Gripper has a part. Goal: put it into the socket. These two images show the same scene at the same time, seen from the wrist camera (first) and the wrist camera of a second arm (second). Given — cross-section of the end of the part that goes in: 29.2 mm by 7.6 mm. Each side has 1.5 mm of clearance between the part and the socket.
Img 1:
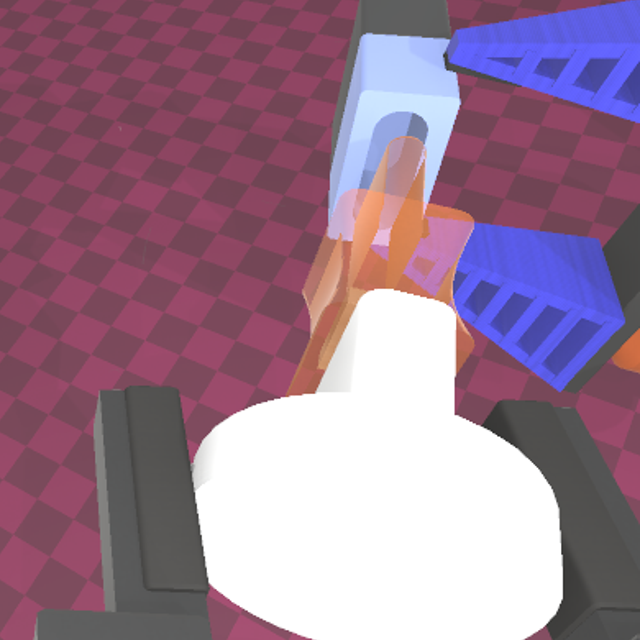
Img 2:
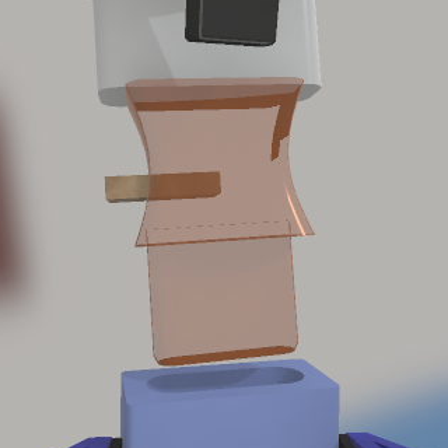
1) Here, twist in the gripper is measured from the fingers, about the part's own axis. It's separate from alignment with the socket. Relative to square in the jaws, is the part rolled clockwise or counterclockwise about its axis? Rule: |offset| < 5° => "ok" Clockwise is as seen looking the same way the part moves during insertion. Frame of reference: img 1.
ok
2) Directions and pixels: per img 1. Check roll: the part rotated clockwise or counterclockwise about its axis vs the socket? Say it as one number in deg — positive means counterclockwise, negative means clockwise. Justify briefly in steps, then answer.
Across its tip, its midline runs from [371, 182] to [406, 190]
Matched to the socket, that would run from [371, 184] to [407, 189]
So it's rolled about 6° clockwise
So: -6
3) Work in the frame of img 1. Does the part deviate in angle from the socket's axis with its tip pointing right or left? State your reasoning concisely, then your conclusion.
Tip at [389, 186]
50 mm back along its center line: [372, 364]
If it were straight, that would be at [394, 356]
The difference has a component of 22.1 px left
At about 6.14 px/mm, that's 22.1 / 6.14 = 3.6 mm
Its back end leans asin(3.6 / 50) = 4° that way, so its tip points right
So: right
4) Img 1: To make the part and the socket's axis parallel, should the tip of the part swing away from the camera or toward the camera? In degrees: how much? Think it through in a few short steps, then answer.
Tip at [389, 186]
50 mm back along its center line: [372, 364]
If it were straight, that would be at [394, 356]
The difference has a component of 9.2 px away from the camera
At about 3.84 px/mm, that's 9.2 / 3.84 = 2.4 mm
Its back end leans asin(2.4 / 50) = 3° that way, so its tip points toward the camera
So: 3° away
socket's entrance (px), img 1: [388, 173]
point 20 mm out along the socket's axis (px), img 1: [390, 232]
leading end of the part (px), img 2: [227, 355]
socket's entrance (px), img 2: [227, 378]
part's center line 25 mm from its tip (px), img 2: [219, 230]
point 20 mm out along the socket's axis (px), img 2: [228, 278]
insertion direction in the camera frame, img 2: [-0.01, 1.00, 0.00]
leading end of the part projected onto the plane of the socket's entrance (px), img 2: [227, 378]
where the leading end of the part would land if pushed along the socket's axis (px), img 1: [388, 173]
